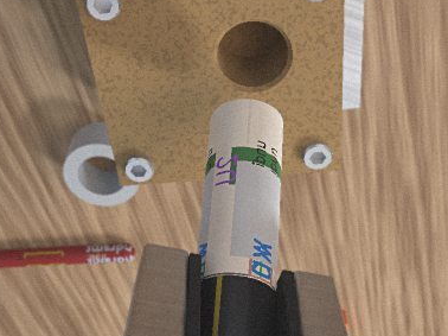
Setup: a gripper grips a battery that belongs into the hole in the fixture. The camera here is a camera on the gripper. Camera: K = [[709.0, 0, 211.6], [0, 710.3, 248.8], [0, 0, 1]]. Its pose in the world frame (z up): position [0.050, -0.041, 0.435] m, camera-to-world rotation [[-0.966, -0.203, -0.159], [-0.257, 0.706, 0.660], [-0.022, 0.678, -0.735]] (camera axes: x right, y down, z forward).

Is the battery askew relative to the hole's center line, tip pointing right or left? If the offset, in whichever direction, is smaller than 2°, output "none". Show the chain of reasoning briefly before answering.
Tip at (246, 121)
30 mm back along its center line: (237, 254)
If it were straight, that would be at (249, 220)
The difference has a component of 14.0 px left
At about 5.82 px/mm, that's 14.0 / 5.82 = 2.4 mm
Its back end leans asin(2.4 / 30) = 5° that way, so its tip points right
Answer: right
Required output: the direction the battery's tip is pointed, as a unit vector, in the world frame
[0.02, -0.32, -0.95]
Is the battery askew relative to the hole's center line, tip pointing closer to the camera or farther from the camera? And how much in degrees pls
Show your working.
If it were straight, the battery would be seen about 33° from end-on
It's seen about 51° from end-on
Its back end leans 51 - 33 = 18° farther from the camera, so its tip points closer to the camera
Answer: closer, 18°
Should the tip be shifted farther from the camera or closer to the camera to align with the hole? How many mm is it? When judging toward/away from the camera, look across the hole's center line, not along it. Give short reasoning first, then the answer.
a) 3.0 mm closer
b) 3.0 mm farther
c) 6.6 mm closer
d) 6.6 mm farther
Tip at (246, 121), hole at (252, 57)
Gap along the axis ≈ 13.9 mm
Pushed straight in, it lands at (246, 85)
Its miss has a component of 28.4 px farther from the camera
Scale that way ≈ 4.33 px/mm
Offset = 28.4 / 4.33 = 6.6 mm
Answer: c
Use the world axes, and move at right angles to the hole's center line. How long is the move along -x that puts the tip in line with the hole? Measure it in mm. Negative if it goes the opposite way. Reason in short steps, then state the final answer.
Move right ≈ 1.6 mm, along [-0.95, -0.32, 0.00]
Move farther from the camera ≈ -6.6 mm, along [-0.32, 0.95, 0.00]
x: 1.6 × -0.95 + -6.6 × -0.32 = 0.6 mm
Answer: -0.6
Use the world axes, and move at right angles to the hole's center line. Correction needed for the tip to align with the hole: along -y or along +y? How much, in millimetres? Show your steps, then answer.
Move right ≈ 1.6 mm, along [-0.95, -0.32, 0.00]
Move farther from the camera ≈ -6.6 mm, along [-0.32, 0.95, 0.00]
y: 1.6 × -0.32 + -6.6 × 0.95 = -6.8 mm
Answer: -y, 6.8 mm
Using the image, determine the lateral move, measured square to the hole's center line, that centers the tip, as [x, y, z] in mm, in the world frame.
[0.6, -6.7, 0.0]
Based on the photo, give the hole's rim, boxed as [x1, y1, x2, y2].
[216, 23, 288, 88]
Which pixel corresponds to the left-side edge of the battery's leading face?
(211, 121)
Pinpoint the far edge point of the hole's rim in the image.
(253, 88)
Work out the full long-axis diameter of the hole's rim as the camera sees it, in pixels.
72 px
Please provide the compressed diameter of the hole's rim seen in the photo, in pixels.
65 px
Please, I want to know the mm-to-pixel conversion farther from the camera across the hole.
4.5
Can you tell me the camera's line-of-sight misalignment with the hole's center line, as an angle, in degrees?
28°
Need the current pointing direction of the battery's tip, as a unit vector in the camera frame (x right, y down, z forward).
[0.08, -0.87, 0.48]
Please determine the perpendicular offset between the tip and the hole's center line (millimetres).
6.7 mm
